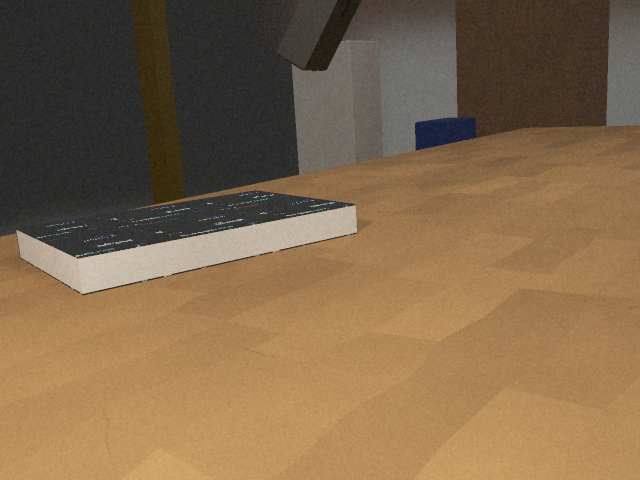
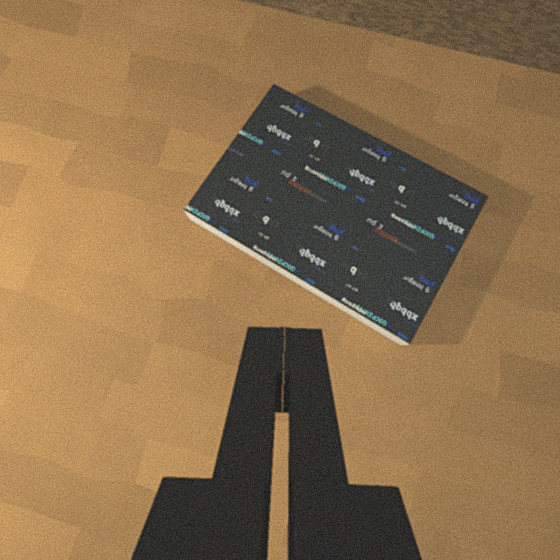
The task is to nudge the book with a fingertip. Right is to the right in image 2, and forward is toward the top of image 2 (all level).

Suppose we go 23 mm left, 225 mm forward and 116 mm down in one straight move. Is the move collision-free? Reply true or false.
false
